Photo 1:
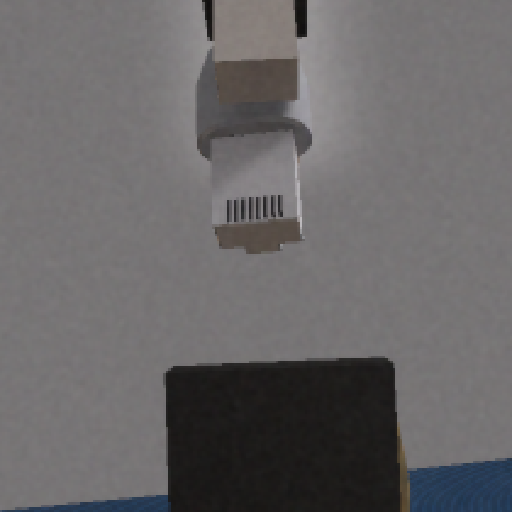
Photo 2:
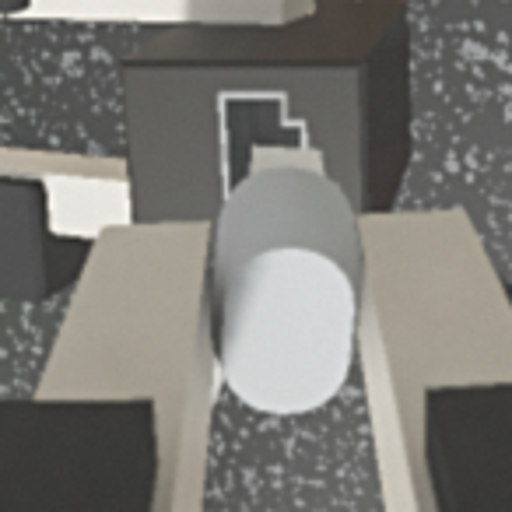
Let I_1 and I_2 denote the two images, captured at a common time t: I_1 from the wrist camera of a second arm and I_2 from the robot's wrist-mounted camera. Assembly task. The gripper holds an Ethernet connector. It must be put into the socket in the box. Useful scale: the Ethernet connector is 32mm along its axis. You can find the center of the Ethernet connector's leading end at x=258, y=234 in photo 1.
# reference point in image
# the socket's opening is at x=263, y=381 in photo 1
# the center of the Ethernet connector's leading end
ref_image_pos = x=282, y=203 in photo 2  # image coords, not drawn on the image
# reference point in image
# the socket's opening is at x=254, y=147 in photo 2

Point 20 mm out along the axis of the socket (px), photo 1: x=256, y=226
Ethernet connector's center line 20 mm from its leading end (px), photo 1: x=253, y=118
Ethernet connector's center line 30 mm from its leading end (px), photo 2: x=287, y=322
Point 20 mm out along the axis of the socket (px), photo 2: x=210, y=198
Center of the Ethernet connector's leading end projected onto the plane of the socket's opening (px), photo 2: x=319, y=147
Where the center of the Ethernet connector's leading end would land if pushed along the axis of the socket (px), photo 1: x=265, y=388

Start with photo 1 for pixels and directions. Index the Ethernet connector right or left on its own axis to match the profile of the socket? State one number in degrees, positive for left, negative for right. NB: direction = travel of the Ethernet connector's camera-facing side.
-6

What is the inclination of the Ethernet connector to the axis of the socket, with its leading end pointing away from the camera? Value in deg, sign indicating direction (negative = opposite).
-12

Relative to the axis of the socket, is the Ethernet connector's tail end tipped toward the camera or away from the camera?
Away

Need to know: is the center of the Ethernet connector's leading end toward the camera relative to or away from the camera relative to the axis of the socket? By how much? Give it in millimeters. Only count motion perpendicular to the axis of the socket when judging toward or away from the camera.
Away, 7.6 mm

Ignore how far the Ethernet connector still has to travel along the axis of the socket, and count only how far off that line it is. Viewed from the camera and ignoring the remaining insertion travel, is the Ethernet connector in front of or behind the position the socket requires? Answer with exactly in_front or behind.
behind
